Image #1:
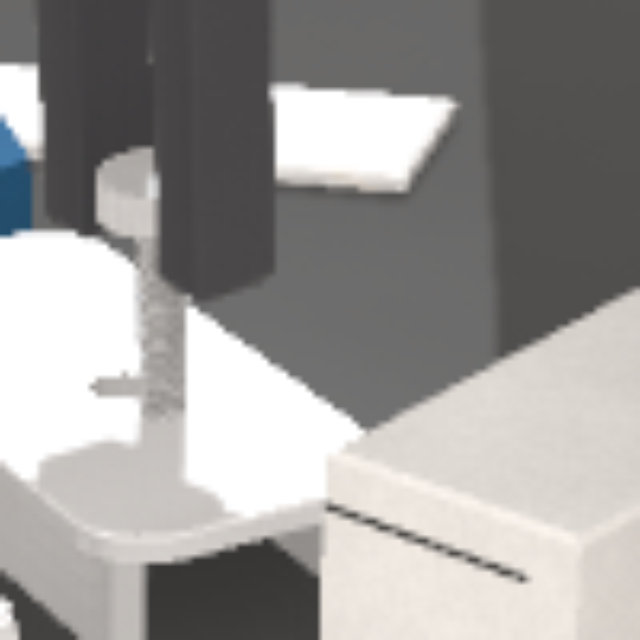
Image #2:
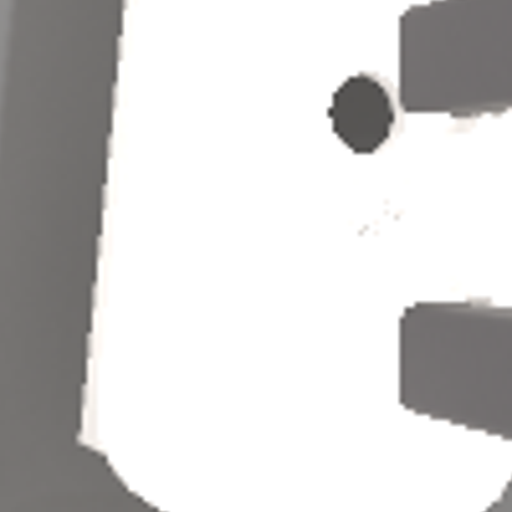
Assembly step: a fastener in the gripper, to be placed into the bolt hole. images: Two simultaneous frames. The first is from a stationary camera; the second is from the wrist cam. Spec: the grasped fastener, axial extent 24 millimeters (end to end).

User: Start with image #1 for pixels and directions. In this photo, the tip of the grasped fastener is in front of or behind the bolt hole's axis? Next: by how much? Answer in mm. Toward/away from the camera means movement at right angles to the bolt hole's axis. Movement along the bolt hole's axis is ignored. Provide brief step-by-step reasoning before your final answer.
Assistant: Image #1: tip at (162, 407), bolt hole at (122, 386)
Image #2: tip at (371, 203), bolt hole at (368, 113)
Let g be the gap along the axis, d the offset away from image #1's camera, and s the offset to the right in image #1
s ≈ 3.8 mm
In image #1 it looks -2.1 mm out along the axis: 0.9 g + 0.43 d = -2.1
In image #2 it looks 6.4 mm across the axis (down is positive): -0.74 d + 0.67 s = 6.4
Solving: g = 0.2 mm, d = -5.2 mm
So: in front, 5.2 mm

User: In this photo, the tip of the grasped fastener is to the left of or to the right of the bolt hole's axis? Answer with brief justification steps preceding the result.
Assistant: Tip at (162, 407), bolt hole at (122, 386)
Gap along the axis ≈ 0.2 mm
Pushed straight in, it lands at (162, 409)
Its miss has a component of 40.2 px to the right
Scale that way ≈ 10.65 px/mm
Offset = 40.2 / 10.65 = 3.8 mm
So: right

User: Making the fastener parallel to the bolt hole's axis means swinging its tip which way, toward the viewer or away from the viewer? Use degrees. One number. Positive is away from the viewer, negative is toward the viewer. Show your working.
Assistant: Tip at (162, 407)
10 mm back along its center line: (162, 311)
If it were straight, that would be at (162, 310)
The difference has a component of 1.0 px toward the viewer
At about 4.5 px/mm, that's 1.0 / 4.5 = 0.2 mm
Its tail end leans asin(0.2 / 10) = 1° that way, so its tip points away from the viewer
So: -1

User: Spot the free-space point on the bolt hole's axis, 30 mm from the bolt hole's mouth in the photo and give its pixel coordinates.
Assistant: (121, 91)

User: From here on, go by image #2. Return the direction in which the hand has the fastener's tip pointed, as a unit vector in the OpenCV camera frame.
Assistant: [-0.24, -0.02, 0.97]

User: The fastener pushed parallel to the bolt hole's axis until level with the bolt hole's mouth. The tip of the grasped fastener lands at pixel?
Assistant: (370, 203)
